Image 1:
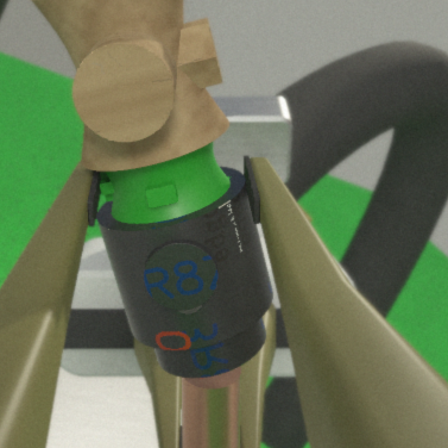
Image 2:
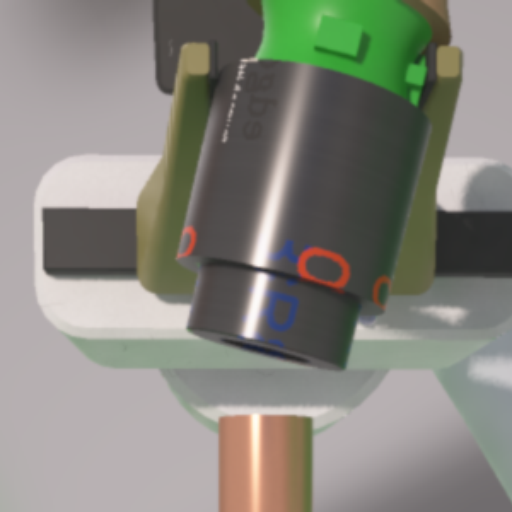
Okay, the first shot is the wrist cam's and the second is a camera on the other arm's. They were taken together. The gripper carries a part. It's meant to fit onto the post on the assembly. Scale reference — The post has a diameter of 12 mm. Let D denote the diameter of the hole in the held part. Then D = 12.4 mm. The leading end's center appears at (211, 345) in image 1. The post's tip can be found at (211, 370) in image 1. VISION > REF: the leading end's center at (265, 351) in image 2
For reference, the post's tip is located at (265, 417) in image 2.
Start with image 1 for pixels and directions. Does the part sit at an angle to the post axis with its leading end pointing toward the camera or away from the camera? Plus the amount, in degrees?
Toward, 3 degrees
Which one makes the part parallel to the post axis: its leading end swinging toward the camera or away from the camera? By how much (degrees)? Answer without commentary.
Away, 3 degrees
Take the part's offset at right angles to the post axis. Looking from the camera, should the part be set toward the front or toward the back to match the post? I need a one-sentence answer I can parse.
It should be set toward the back.
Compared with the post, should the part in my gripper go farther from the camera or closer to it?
It should go farther from the camera.
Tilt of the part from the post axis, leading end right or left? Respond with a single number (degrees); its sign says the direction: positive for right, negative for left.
14
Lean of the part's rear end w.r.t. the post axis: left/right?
Left
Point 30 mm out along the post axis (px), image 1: (211, 234)
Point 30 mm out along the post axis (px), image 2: (265, 172)
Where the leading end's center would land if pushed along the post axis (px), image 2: (265, 420)
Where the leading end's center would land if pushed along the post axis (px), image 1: (211, 384)
